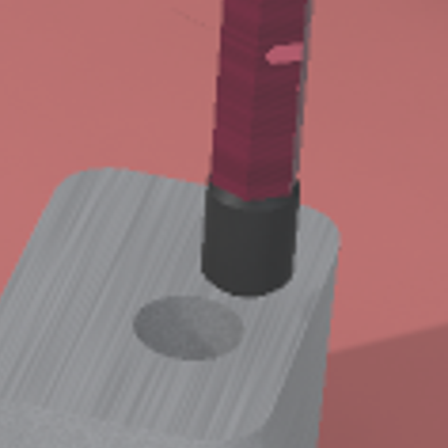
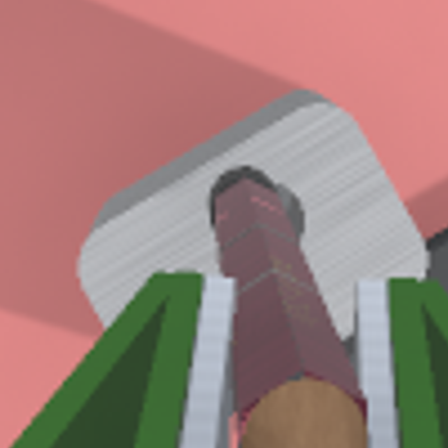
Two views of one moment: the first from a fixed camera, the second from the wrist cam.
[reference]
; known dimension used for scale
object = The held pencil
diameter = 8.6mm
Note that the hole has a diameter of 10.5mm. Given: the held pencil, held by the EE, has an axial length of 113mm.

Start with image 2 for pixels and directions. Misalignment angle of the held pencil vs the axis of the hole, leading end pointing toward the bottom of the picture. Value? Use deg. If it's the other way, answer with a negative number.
-1

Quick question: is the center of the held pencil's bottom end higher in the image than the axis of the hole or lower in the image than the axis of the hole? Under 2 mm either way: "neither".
Higher

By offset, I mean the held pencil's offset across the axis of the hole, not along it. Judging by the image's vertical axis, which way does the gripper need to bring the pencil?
Down

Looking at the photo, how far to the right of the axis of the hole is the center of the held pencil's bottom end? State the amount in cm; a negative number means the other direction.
-0.31

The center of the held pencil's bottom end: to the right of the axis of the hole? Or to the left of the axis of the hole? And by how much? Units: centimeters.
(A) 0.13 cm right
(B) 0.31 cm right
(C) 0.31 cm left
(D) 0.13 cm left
C
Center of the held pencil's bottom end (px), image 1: [246, 277]
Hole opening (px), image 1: [188, 327]
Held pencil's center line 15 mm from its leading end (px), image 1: [257, 141]
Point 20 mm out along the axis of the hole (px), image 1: [204, 150]
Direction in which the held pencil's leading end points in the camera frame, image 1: [-0.02, 0.82, 0.57]
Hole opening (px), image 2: [265, 222]
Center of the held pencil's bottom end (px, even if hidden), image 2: [243, 200]
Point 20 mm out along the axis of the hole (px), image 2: [273, 249]
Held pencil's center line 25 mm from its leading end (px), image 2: [252, 236]
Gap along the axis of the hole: 0.64 cm
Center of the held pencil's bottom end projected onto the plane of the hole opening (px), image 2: [241, 193]
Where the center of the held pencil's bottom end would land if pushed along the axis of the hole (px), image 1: [240, 333]
